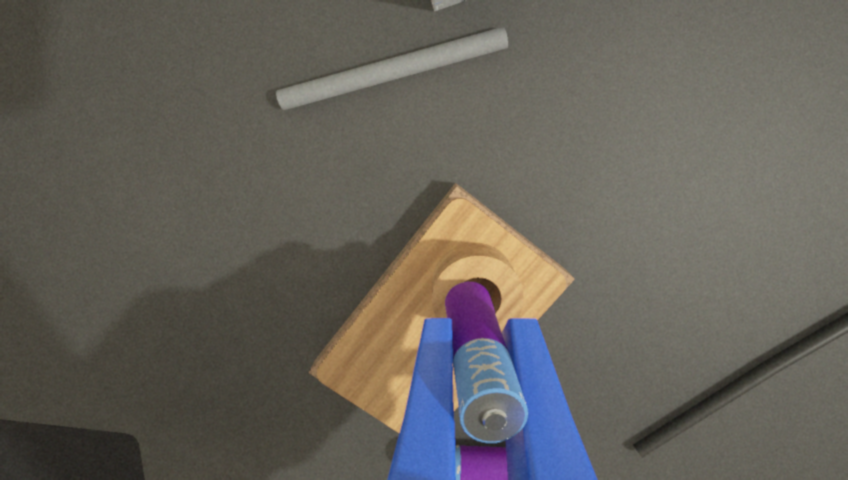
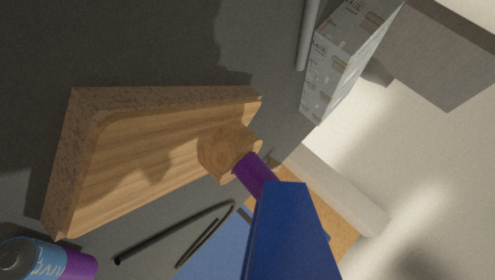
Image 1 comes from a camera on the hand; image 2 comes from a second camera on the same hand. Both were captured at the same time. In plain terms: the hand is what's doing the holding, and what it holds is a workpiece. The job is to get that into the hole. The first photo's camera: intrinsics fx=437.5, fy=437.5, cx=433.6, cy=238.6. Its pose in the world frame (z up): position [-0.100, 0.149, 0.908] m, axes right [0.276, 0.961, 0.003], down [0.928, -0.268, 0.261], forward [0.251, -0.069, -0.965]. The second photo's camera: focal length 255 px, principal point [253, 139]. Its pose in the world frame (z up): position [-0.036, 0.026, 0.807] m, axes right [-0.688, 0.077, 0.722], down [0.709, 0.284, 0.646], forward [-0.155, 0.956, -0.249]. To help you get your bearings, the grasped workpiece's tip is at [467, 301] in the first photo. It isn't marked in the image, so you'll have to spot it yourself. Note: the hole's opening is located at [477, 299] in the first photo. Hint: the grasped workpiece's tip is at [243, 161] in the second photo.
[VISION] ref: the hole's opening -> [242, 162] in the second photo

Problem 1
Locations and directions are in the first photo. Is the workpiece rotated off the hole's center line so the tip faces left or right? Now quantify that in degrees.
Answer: Left, 1°
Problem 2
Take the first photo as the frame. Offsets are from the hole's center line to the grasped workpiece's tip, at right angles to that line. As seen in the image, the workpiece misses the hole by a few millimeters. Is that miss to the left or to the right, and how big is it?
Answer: To the left, 3.3 mm
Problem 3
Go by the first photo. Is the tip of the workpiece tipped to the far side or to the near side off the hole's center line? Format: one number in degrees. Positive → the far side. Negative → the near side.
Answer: -6
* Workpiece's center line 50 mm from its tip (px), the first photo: [494, 417]
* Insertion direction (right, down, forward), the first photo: [0.00, -0.26, 0.97]
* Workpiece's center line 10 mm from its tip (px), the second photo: [257, 177]
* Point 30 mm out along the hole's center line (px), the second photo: [288, 206]
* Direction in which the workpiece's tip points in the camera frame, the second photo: [-0.65, -0.72, 0.25]
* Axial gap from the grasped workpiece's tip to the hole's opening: 0.8 mm
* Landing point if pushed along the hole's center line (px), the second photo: [242, 160]
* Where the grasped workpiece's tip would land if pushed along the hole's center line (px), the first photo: [467, 300]
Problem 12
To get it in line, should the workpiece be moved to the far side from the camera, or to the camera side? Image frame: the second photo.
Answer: To the far side from the camera, 3.2 mm.
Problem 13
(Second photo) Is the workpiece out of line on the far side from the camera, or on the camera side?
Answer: On the camera side, 3.2 mm.
